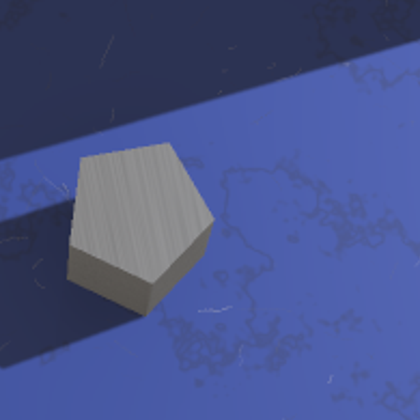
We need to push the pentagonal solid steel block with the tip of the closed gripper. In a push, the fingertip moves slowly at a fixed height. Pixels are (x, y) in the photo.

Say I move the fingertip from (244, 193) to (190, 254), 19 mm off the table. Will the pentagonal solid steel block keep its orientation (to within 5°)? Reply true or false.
false
